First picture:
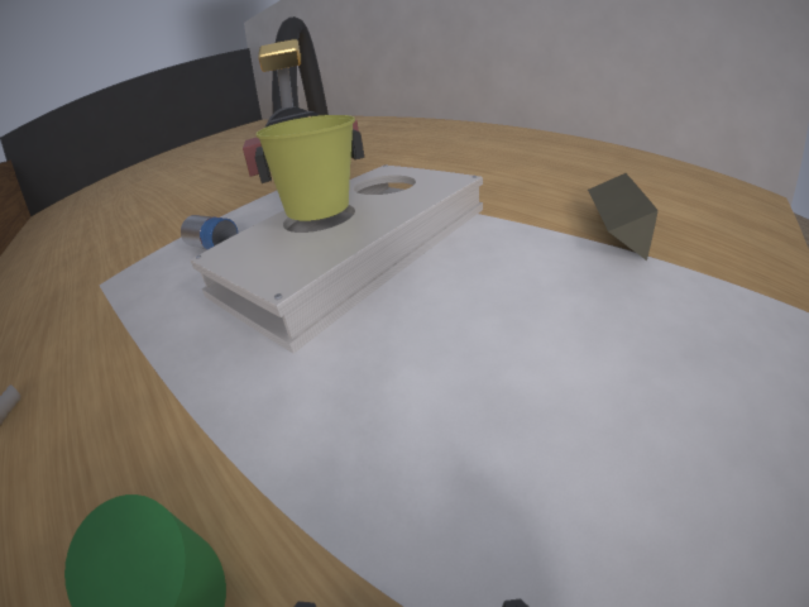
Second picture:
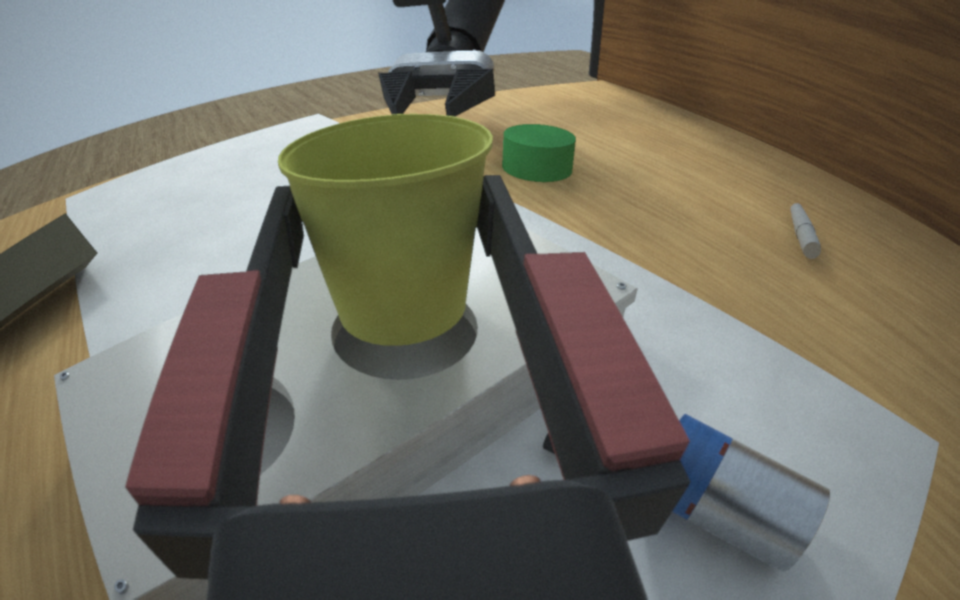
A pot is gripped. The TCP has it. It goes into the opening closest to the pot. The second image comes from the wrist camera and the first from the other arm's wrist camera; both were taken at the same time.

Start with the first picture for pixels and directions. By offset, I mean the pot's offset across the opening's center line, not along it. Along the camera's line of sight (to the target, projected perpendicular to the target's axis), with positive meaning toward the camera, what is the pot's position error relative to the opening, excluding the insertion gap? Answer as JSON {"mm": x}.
{"mm": 2}
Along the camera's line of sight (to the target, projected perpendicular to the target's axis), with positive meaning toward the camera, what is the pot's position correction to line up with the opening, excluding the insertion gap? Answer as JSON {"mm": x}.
{"mm": -2}
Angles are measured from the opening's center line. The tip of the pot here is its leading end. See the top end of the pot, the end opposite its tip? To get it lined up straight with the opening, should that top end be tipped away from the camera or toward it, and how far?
Away from the camera, 2.3 degrees.
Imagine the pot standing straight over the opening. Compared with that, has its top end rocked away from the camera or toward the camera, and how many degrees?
Toward the camera, 2.3 degrees.
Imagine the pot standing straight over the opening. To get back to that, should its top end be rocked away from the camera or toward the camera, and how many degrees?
Away from the camera, 2.3 degrees.
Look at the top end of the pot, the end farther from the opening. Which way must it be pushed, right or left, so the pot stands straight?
Left
